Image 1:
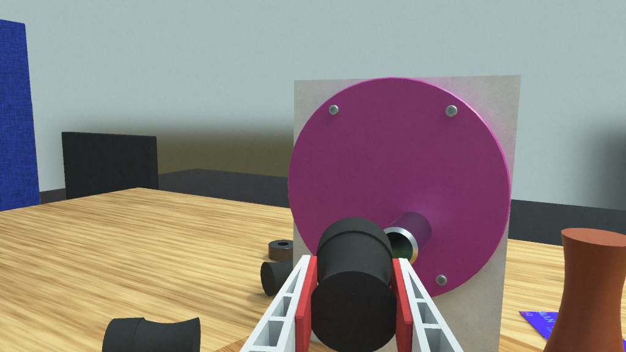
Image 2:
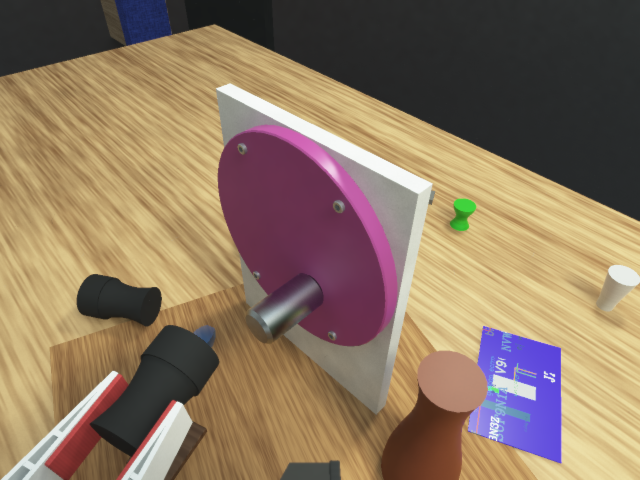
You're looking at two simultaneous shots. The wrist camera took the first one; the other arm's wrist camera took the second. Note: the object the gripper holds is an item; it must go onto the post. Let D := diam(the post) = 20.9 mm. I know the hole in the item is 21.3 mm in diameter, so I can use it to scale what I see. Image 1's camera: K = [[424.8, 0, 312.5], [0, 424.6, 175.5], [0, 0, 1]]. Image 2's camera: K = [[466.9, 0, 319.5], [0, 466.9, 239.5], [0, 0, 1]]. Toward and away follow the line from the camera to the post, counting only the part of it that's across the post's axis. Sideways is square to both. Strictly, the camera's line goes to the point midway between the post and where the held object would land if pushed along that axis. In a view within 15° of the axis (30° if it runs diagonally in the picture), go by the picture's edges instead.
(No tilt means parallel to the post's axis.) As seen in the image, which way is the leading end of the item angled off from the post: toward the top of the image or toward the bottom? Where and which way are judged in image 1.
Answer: top
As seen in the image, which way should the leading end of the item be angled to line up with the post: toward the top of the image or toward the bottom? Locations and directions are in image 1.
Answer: bottom
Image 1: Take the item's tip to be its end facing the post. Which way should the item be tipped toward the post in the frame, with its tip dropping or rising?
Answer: dropping
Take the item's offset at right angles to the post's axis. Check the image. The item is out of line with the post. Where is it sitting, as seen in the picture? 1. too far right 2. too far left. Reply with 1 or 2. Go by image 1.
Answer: 2
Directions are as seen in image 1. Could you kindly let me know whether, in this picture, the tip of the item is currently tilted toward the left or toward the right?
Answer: The tip is tilted toward the left.
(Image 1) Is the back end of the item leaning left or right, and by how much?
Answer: Right, 19°
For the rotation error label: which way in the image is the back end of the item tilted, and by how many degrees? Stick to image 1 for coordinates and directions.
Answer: Right, 19°
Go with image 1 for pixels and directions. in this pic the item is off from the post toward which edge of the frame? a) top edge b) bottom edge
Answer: a
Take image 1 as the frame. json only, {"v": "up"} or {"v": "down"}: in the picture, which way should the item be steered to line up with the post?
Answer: {"v": "down"}
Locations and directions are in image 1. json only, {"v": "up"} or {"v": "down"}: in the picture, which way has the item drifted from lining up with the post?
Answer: {"v": "up"}
